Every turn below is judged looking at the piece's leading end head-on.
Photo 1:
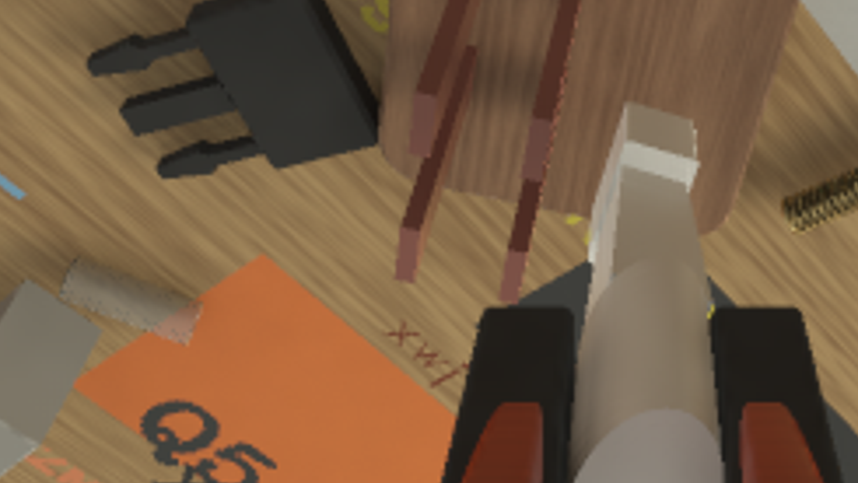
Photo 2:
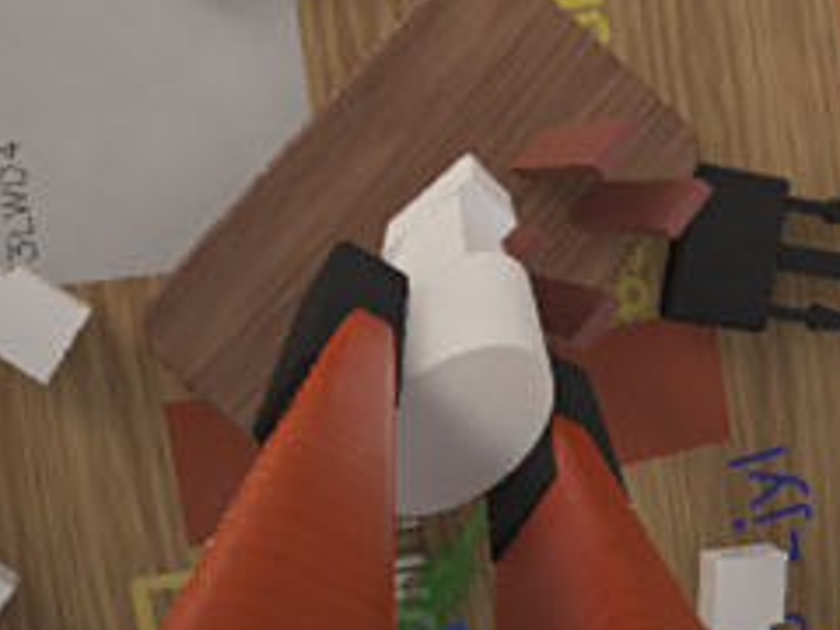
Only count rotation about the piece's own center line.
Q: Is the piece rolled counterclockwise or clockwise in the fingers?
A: Counterclockwise
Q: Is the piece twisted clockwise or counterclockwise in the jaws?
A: Counterclockwise
